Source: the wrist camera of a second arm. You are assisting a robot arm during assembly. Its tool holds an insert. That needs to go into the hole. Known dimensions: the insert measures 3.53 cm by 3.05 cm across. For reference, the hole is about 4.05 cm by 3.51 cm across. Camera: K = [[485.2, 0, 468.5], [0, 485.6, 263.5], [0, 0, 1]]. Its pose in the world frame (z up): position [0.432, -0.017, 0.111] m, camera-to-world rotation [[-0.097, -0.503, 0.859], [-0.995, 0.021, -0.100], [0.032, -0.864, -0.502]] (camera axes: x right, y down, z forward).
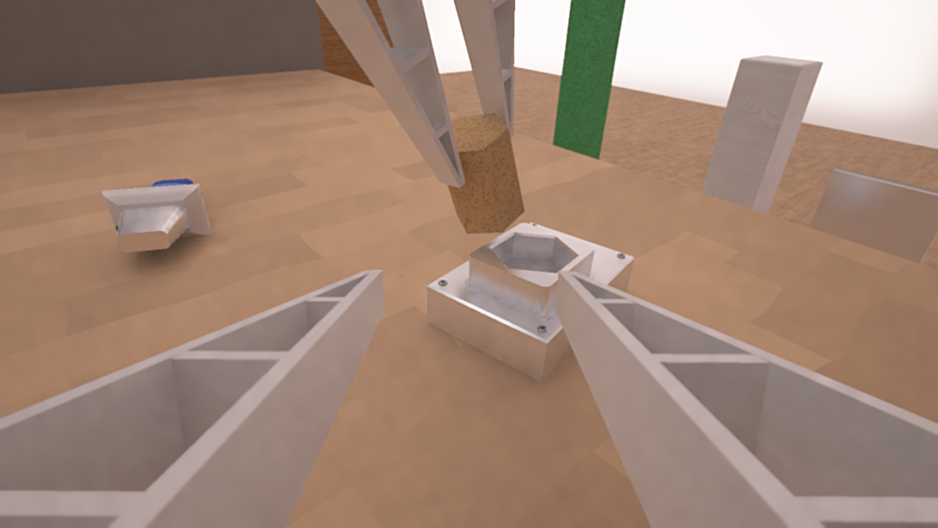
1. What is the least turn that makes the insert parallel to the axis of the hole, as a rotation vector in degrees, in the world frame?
[16, 12, 0]

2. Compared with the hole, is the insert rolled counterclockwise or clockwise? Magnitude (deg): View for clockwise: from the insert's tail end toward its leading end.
Clockwise, 6°

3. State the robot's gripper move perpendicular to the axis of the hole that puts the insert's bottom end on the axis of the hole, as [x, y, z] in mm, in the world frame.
[-23.1, -18.3, 0.0]

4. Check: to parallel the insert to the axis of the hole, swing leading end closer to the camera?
Yes

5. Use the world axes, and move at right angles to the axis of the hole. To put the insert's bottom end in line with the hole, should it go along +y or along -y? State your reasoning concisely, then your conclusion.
Move right ≈ 22.7 mm, along [-0.21, -0.98, 0.00]
Move farther from the camera ≈ -18.8 mm, along [0.98, -0.21, 0.00]
y: 22.7 × -0.98 + -18.8 × -0.21 = -18.3 mm
So: -y

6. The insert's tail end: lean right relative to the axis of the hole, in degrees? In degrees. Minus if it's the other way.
-13

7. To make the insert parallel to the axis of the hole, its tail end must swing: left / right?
Right

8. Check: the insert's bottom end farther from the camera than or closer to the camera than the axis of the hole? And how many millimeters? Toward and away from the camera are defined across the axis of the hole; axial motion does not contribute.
Farther, 18.8 mm

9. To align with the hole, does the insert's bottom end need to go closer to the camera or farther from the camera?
Closer
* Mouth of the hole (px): (533, 251)
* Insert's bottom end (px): (490, 213)
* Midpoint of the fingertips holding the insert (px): (478, 158)
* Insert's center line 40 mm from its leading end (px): (472, 143)
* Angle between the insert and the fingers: 0°
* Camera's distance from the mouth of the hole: 23.2 cm
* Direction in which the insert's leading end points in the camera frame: [0.23, 0.71, 0.67]
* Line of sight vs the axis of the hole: 62°
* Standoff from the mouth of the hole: 9.5 mm
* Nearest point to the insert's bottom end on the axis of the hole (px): (535, 233)
